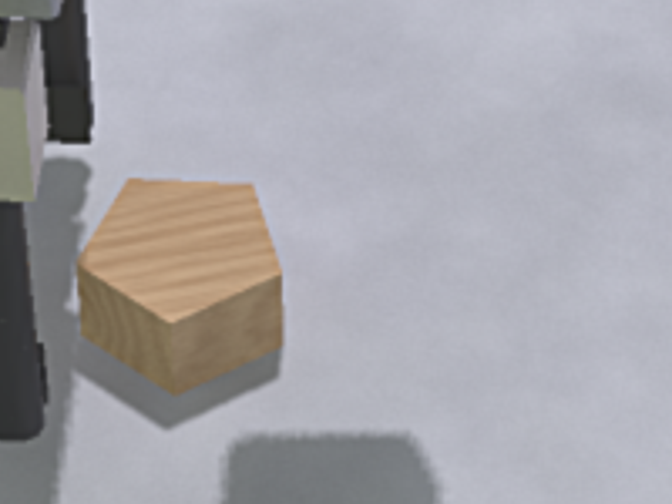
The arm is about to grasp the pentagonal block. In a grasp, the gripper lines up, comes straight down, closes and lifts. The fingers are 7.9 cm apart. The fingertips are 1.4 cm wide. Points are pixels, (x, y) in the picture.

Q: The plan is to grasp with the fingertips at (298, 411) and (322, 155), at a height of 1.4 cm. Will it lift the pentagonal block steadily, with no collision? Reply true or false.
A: false
